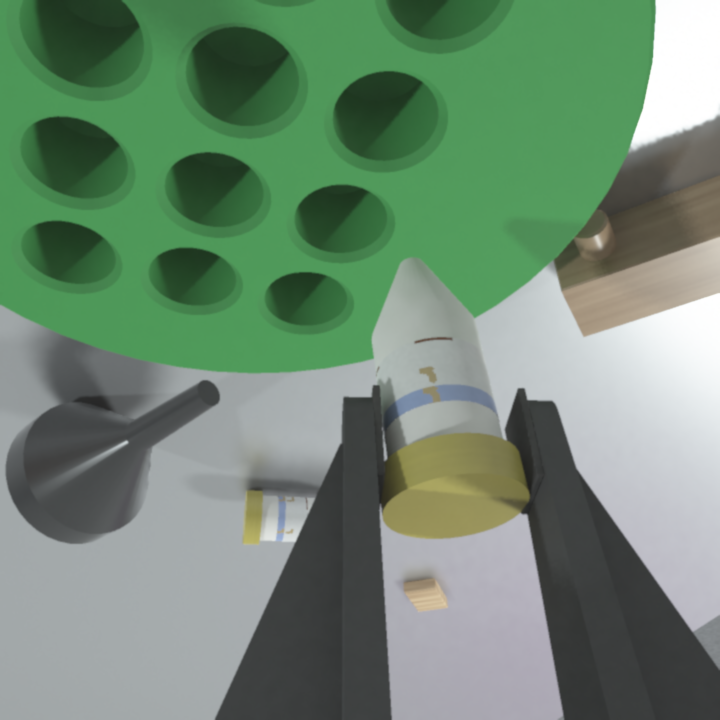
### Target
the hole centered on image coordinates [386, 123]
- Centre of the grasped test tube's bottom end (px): (411, 266)
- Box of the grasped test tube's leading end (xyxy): [399, 257, 423, 274]
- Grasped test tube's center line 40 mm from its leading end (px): (449, 476)
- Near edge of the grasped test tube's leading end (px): (410, 257)
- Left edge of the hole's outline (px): (333, 130)
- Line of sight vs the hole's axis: 36.9 deg
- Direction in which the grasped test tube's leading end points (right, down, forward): [-0.09, -0.80, 0.59]
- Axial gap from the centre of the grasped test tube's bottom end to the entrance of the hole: 22.2 mm
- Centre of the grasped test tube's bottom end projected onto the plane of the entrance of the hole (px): (402, 179)
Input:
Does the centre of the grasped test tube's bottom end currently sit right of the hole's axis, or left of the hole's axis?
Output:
Right
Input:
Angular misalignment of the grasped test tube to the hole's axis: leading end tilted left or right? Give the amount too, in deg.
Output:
Left, 3.2 deg
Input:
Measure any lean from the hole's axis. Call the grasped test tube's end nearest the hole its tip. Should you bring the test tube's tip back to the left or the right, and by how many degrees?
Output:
The right, 3.2°
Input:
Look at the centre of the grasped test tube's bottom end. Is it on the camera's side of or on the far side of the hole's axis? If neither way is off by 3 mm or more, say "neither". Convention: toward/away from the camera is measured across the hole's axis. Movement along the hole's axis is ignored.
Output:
Far side
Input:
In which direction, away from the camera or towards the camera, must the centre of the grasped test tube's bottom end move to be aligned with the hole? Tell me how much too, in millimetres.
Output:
Towards, 12.8 mm
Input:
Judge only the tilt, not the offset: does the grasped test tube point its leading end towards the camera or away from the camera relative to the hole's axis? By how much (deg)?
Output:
Towards, 0.4 deg
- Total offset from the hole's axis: 12.9 mm
